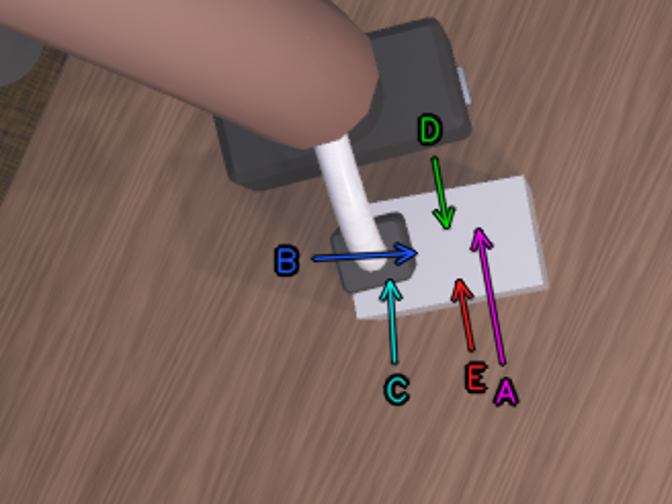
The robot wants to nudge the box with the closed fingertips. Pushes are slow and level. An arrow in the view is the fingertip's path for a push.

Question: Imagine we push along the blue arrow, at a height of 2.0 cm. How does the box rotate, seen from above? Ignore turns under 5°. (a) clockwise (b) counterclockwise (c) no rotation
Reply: c
